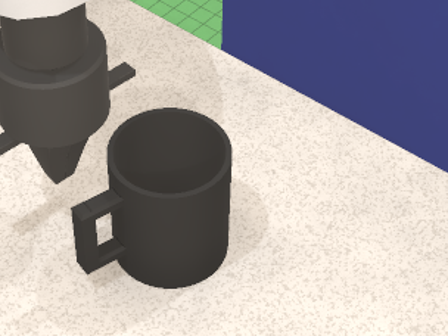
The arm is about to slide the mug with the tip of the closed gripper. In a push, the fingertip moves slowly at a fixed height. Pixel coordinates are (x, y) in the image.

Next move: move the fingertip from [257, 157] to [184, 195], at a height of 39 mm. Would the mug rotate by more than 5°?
No.
